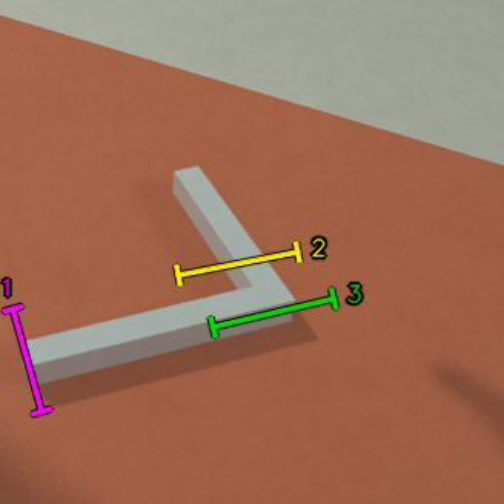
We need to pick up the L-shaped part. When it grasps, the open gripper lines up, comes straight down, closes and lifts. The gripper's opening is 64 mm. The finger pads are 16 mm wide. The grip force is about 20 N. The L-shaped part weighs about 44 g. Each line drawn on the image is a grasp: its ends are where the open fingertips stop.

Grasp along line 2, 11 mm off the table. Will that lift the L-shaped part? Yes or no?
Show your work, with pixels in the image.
Open fingertips: (178, 275) and (297, 252)
Way in: clear.
The fingers overlap it by 4 mm from their tips.
Width at the pads: 14 mm
Once gripped, the pads press on it head-on.
Weight: about 44 g
Center of mass: (187, 287), 34 mm horizontally from the middle of where it's gripped
The pads can hold that.
Answer: Yes
